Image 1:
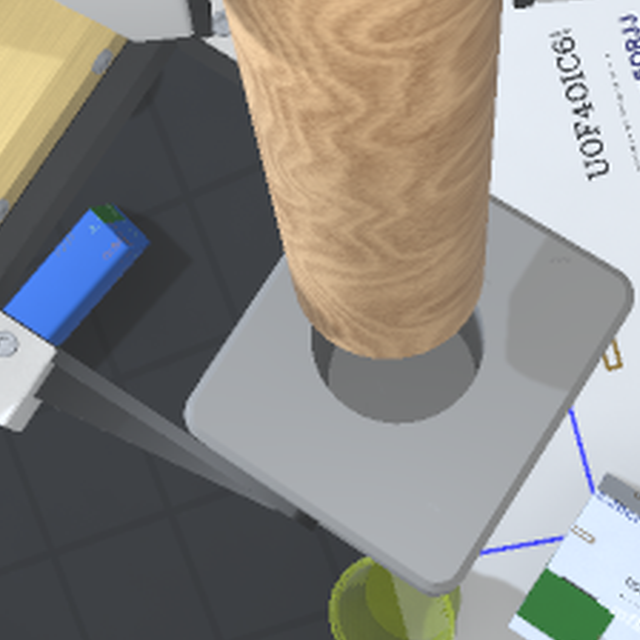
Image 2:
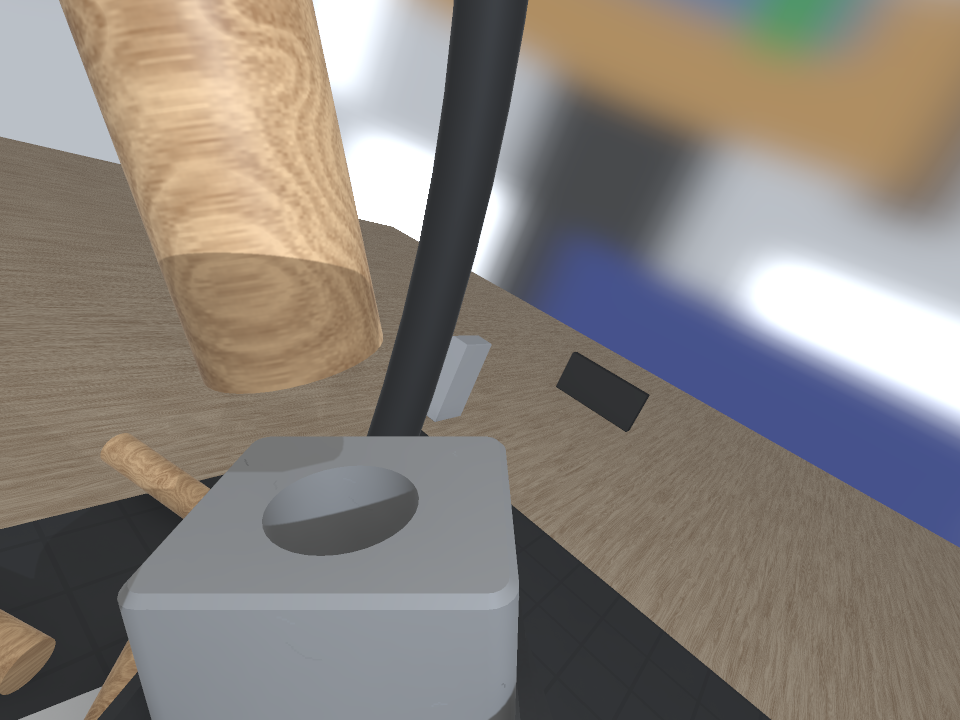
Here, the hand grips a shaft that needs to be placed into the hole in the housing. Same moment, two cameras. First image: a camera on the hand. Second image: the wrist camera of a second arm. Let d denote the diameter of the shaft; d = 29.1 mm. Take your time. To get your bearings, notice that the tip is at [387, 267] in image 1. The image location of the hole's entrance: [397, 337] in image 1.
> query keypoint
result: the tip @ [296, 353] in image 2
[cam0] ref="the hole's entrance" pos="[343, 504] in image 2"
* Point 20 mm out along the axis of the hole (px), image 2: [333, 410]

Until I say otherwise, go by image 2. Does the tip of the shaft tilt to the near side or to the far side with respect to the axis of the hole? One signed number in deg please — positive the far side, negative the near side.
+2

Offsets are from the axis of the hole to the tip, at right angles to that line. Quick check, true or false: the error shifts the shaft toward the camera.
True
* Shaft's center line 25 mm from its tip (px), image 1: [381, 204]

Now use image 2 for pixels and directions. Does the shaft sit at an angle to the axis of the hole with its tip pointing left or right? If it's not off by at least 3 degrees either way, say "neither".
Right

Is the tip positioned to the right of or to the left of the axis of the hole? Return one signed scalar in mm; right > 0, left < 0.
-5.1

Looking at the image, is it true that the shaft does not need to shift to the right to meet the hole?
No
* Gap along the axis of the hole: 32.1 mm
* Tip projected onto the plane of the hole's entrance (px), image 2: [316, 515]
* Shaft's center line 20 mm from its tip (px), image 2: [262, 232]
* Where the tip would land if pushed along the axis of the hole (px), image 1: [391, 305]
